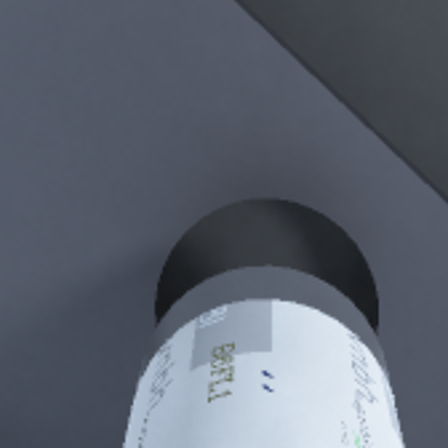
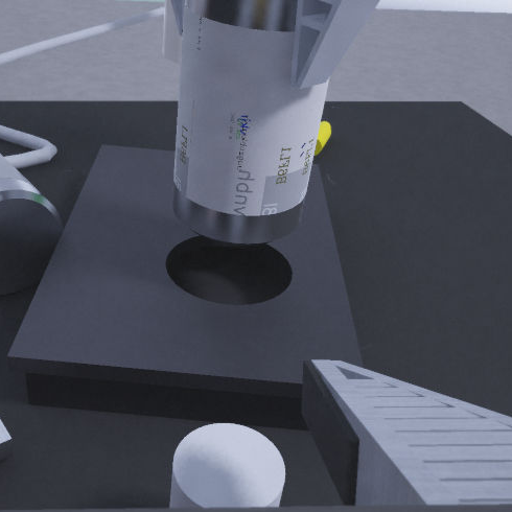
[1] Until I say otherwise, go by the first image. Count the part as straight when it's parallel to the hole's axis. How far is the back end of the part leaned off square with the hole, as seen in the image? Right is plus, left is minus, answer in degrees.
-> 2°
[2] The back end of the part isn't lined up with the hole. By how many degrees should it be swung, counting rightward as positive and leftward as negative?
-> -2°
